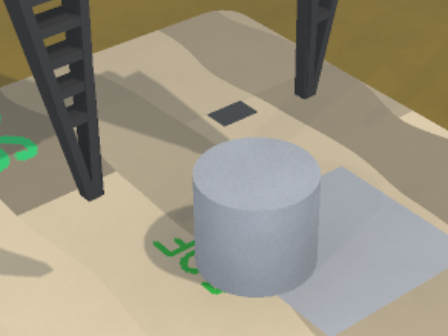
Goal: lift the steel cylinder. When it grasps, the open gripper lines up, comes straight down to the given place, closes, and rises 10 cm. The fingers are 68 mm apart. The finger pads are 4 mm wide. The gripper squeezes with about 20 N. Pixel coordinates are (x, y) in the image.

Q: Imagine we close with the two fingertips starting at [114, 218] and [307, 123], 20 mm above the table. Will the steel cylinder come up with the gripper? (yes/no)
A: no
